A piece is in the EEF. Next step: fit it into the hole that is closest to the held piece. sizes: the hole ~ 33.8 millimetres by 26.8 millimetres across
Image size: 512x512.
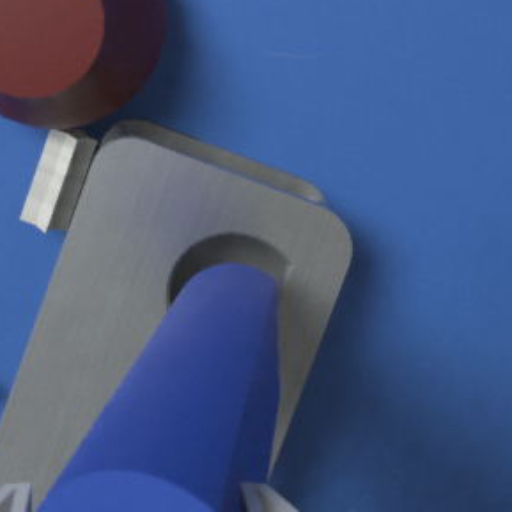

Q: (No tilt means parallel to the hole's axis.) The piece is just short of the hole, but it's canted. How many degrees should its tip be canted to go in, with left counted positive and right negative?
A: +11°

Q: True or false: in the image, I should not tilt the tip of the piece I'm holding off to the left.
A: False

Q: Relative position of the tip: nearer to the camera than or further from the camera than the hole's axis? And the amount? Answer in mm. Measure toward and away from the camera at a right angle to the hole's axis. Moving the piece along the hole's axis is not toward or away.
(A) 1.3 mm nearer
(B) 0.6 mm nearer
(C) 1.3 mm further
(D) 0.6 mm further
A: C

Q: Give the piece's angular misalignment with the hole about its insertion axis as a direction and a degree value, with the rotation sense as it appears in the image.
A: anticlockwise 21 deg

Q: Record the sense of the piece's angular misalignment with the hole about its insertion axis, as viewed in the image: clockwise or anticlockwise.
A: anticlockwise

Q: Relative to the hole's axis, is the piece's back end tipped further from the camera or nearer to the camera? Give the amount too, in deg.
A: 9° nearer

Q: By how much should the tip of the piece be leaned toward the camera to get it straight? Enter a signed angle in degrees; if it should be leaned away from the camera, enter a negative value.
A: 9°
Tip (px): [238, 333]
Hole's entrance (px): [234, 300]
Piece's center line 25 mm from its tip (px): [223, 376]
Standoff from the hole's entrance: 14.5 mm
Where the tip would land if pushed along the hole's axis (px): [232, 305]
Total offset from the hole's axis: 1.5 mm
